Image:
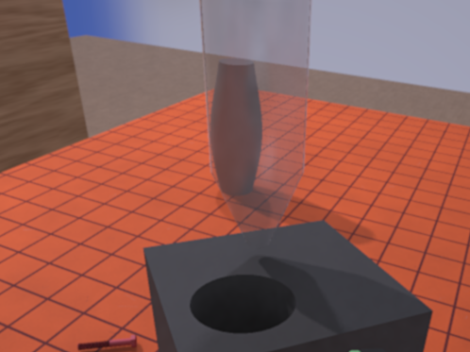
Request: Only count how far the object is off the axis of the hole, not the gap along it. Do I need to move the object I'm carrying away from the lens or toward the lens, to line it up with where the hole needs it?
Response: I need to move it toward the lens.
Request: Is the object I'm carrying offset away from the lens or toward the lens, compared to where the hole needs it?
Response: It's offset away from the lens.
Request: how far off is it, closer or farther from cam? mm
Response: farther, 26.6 mm
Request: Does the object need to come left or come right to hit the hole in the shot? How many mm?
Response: Left, 4.7 mm
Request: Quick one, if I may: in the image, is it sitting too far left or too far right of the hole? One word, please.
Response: right
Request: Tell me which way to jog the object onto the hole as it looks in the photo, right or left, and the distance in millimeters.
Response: Left, 4.7 millimeters
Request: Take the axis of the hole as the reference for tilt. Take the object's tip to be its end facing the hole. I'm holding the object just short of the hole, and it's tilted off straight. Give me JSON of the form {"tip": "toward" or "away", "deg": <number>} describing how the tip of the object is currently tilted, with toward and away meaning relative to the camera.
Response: {"tip": "away", "deg": 2}
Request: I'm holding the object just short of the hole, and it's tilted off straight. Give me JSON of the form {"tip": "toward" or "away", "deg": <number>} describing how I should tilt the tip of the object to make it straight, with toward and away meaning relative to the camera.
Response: {"tip": "toward", "deg": 2}
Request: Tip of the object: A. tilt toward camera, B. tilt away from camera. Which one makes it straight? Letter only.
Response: A
